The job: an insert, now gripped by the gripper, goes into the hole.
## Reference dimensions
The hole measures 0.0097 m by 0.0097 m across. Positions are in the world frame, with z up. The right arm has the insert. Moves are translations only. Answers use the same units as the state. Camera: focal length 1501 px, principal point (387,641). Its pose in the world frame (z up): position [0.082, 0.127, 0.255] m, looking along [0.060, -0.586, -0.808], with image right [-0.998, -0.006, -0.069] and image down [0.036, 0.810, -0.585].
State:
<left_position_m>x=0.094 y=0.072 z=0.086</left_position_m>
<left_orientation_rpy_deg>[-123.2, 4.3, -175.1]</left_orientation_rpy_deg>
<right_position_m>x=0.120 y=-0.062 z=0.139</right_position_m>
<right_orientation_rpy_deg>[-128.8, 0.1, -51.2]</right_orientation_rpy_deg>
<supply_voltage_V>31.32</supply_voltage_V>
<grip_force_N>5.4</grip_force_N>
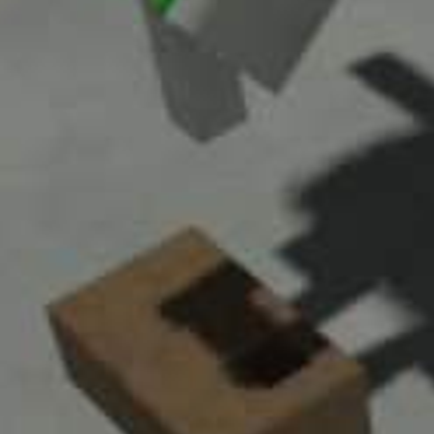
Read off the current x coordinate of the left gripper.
0.094
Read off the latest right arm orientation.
[-128.8, 0.1, -51.2]
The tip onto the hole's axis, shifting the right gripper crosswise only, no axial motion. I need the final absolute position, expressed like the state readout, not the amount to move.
x=0.116 y=-0.058 z=0.139
